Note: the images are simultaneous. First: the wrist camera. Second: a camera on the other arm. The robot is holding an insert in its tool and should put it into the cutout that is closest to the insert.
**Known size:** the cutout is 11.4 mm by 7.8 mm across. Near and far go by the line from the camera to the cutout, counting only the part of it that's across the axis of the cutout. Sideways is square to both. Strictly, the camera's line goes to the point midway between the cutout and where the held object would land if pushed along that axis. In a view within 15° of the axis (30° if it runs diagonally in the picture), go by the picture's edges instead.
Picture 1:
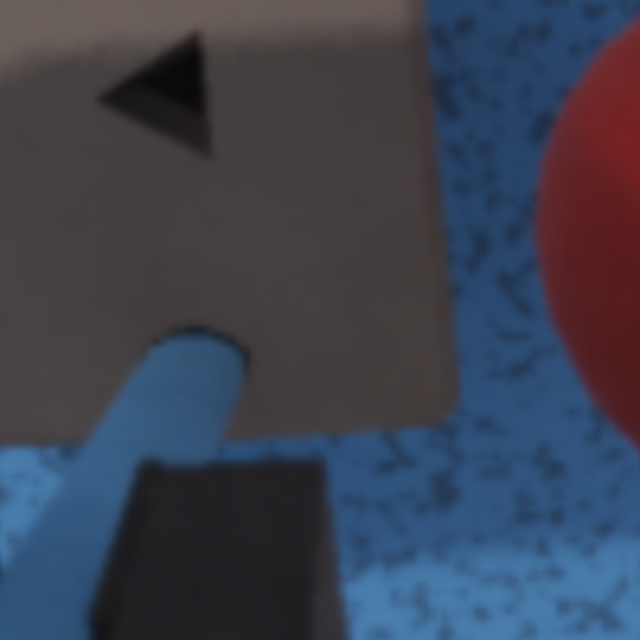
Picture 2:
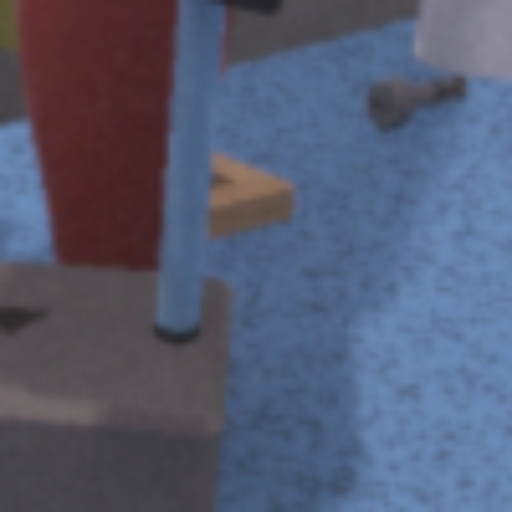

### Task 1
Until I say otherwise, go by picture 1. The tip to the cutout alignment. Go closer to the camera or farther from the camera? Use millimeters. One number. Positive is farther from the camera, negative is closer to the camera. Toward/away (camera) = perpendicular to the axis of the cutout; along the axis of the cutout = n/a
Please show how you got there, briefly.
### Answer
Picture 1: tip at (193, 369), cutout at (196, 363)
Picture 2: tip at (177, 319), cutout at (176, 330)
Let g be the gap along the axis, d the offset away from picture 1's camera, and s the offset to the right in picture 1
s ≈ 0.0 mm
In picture 1 it looks 0.6 mm out along the axis: 0.29 g + 0.96 d = 0.6
In picture 2 it looks 2.1 mm out along the axis: 0.91 g - 0.24 d + 0.34 s = 2.1
Solving: g = 2.3 mm, d = -0.1 mm
So: 0.1
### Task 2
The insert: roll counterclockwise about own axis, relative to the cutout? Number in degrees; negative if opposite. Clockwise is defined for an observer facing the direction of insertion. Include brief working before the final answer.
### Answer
Across its tip, its midline runs from (143, 371) to (244, 366)
Matched to the cutout, that would run from (143, 371) to (244, 366)
So it's rolled about 0°
So: 0
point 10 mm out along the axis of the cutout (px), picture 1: (182, 387)
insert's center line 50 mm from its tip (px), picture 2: (200, 39)
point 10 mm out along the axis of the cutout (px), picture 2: (180, 279)
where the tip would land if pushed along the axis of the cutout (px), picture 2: (177, 330)
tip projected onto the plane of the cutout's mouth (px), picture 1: (196, 363)
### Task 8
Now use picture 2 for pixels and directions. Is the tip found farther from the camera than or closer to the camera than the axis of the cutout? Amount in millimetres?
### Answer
farther, 0.1 mm
